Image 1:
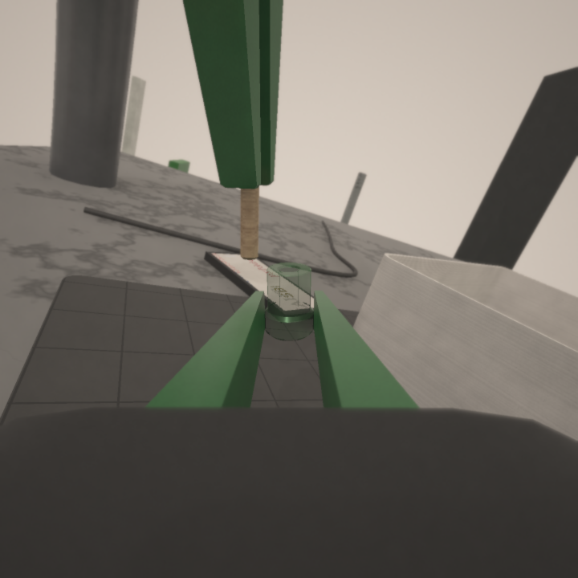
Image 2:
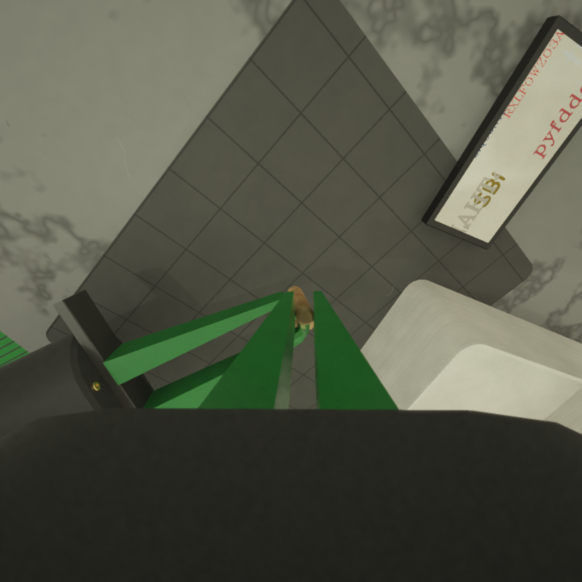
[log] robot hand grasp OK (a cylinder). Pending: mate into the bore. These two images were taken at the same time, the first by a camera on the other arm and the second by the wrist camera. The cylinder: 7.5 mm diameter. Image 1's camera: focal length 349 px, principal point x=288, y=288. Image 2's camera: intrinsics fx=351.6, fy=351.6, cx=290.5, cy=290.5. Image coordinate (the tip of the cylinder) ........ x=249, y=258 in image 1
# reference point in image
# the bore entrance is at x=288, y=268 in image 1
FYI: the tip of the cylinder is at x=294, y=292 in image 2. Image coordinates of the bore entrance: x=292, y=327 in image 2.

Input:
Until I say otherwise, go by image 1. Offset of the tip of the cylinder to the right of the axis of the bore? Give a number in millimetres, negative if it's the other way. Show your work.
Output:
Tip at x=249, y=258, bore at x=288, y=268
Gap along the axis ≈ 1.5 mm
Pushed straight in, it lands at x=249, y=262
Its miss has a component of 39.2 px to the left
Scale that way ≈ 2.43 px/mm
Offset = 39.2 / 2.43 = 16.1 mm
So: -16.1
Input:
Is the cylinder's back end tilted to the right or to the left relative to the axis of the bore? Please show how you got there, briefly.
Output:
Tip at x=249, y=258
20 mm back along its center line: x=249, y=210
If it were straight, that would be at x=246, y=210
The difference has a component of 2.6 px to the right
At about 2.48 px/mm, that's 2.6 / 2.48 = 1.0 mm
Its back end leans asin(1.0 / 20) = 3° that way, so its tip points to the left
So: Right
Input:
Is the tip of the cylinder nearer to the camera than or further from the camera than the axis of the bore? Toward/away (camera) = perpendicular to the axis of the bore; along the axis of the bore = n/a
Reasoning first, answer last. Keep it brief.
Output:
Image 1: tip at x=249, y=258, bore at x=288, y=268
Image 2: tip at x=294, y=292, bore at x=292, y=327
Let g be the gap along the axis, d the offset away from image 1's camera, and s the offset to the right in image 1
s ≈ -16.1 mm
In image 1 it looks 4.2 mm out along the axis: 0.95 g + 0.3 d + 0.02 s = 4.2
In image 2 it looks 0.9 mm across the axis (right is positive): 0.87 d + 0.49 s = 0.9
Solving: g = 1.6 mm, d = 10.1 mm
So: Further
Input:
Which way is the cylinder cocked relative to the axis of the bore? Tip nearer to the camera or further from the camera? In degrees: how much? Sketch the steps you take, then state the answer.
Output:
If it were straight, the cylinder would be seen about 74° from end-on
It's seen about 80° from end-on
Its back end leans 80 - 74 = 6° further from the camera, so its tip points nearer to the camera
So: Nearer, 6°
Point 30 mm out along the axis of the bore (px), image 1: x=288, y=190
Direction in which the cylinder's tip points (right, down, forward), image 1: [-0.04, 0.97, 0.25]
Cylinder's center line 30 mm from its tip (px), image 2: x=303, y=312
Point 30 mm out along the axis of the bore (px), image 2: x=292, y=353
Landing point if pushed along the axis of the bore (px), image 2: x=294, y=291
